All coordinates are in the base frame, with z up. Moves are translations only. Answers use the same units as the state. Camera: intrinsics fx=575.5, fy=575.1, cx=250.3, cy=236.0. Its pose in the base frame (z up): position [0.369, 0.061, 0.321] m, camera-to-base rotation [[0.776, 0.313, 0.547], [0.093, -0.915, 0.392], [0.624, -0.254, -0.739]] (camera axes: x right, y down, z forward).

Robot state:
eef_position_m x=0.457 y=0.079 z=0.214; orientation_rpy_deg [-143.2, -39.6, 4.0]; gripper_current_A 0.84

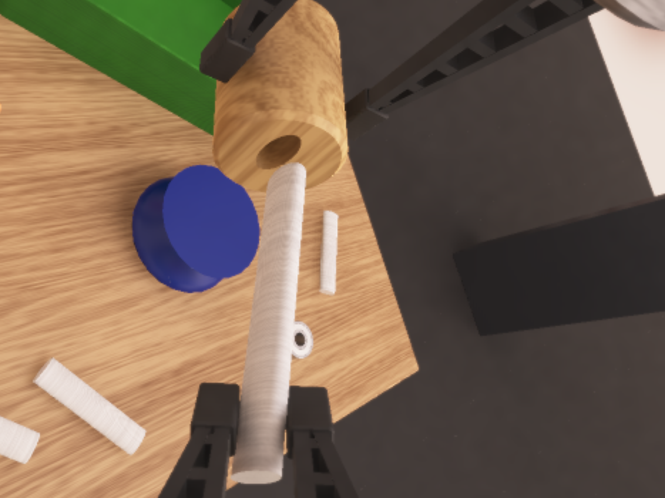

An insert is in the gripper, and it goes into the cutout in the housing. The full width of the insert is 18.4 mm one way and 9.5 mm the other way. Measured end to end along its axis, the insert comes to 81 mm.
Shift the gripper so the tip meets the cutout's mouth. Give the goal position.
x=0.454 y=0.088 z=0.213

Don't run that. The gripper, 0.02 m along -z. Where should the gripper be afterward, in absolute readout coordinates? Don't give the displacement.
x=0.457 y=0.079 z=0.194

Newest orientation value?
[-143.2, -39.6, 4.0]
